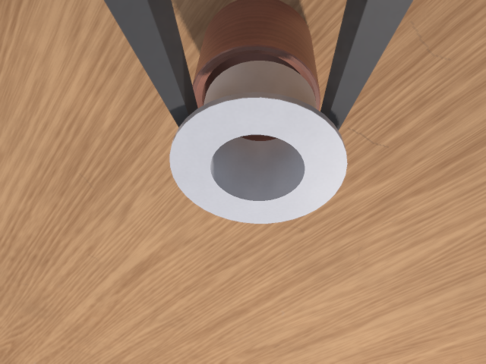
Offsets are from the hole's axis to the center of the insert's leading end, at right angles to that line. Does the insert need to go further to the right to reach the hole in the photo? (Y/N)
N
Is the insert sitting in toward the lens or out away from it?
in
